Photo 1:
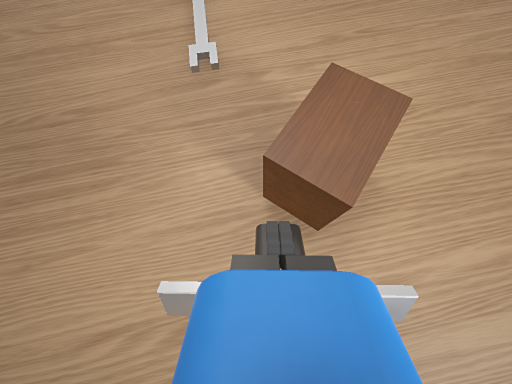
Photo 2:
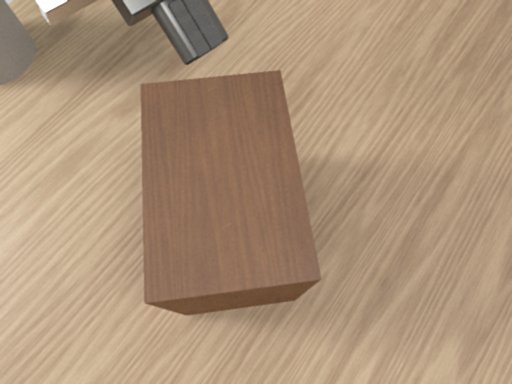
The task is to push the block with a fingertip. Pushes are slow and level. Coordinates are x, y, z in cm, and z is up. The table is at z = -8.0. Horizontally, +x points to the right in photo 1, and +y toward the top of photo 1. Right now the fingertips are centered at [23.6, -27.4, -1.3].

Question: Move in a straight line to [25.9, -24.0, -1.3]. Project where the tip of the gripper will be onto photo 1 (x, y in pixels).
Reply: [309, 177]

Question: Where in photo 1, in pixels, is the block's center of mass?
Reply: [323, 156]

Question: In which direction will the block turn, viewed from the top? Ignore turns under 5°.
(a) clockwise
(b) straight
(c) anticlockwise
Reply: b

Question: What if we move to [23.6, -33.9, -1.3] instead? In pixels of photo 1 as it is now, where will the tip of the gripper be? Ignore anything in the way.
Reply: [281, 346]

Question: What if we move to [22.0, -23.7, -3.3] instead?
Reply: [253, 185]
